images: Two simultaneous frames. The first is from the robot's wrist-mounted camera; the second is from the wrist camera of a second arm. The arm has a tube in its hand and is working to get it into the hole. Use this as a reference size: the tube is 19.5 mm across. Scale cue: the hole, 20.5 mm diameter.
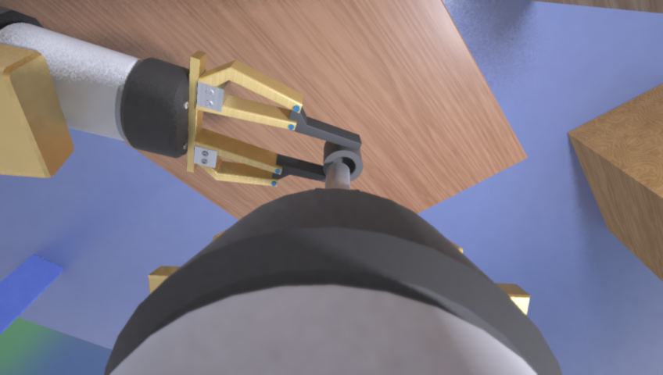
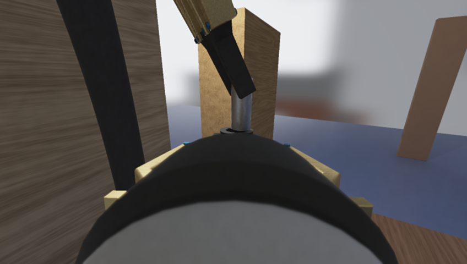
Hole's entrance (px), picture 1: [343, 167]
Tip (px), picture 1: [338, 171]
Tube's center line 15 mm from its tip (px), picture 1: [337, 182]
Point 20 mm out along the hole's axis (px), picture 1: [344, 182]
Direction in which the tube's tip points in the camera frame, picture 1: [0.05, -0.63, 0.78]
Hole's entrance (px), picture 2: [236, 129]
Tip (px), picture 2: [240, 128]
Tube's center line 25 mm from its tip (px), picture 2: [241, 102]
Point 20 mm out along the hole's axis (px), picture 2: [236, 109]
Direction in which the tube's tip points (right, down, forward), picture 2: [-0.02, 0.96, 0.28]
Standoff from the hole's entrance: 3 mm
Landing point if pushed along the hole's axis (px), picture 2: [240, 130]
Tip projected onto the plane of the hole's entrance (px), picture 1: [337, 170]
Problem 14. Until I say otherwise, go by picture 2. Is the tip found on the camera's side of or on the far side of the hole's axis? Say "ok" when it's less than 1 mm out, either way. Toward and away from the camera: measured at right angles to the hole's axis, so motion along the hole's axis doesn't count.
Camera's side
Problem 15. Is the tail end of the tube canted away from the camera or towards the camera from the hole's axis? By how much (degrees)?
Towards, 3 degrees
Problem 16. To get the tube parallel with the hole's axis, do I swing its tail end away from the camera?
Yes
